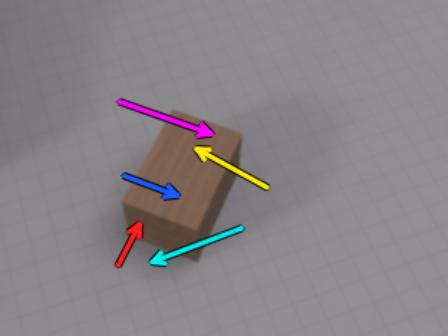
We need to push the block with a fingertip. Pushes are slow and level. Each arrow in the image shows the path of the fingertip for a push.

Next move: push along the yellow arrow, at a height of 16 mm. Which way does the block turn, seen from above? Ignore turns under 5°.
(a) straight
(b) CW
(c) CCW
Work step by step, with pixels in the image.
The push goes from (266, 187) to (197, 149).
In the image, it goes mostly left.
The center of mass is at (184, 185). Projected to the push's height, it's at (185, 189).
The push's line passes above the center of mass.
Pushing left, above the center of mass, turns it counterclockwise.
Answer: c
